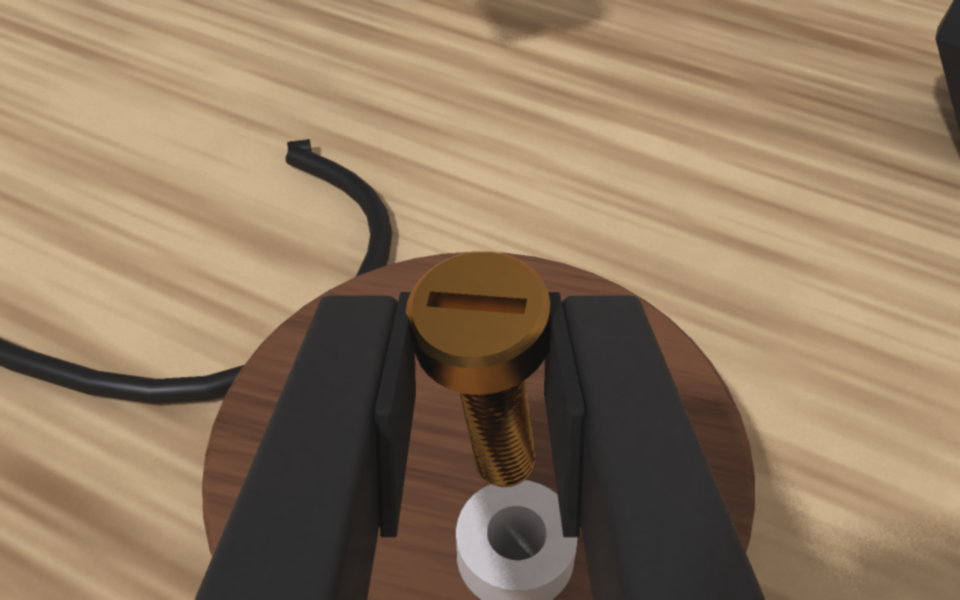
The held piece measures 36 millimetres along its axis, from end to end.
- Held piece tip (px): [505, 461]
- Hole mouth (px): [516, 532]
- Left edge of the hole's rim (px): [486, 530]
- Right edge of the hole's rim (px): [546, 534]
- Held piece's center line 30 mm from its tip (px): [482, 333]
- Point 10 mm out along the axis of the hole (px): [518, 497]
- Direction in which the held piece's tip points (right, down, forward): [0.11, 0.60, 0.80]
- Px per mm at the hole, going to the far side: 6.4
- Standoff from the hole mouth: 14.4 mm
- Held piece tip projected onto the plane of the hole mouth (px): [503, 514]

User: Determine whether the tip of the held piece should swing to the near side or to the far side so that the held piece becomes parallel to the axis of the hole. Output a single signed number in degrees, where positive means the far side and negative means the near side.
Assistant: -4

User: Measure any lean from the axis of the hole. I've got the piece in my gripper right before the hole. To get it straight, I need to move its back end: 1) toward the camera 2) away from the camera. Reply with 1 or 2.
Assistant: 2

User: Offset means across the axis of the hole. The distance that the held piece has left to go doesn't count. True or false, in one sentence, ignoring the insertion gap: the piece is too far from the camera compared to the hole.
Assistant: True, it is too far from the camera.

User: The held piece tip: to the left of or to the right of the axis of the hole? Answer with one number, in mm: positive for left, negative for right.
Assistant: +2.0

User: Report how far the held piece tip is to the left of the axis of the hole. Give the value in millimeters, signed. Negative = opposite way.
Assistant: +2.0

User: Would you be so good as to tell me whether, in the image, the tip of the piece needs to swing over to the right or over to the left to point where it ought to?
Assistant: It needs to swing 6° over to the left.

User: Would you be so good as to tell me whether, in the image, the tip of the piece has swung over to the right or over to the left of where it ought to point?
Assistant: It has swung 6° over to the right.
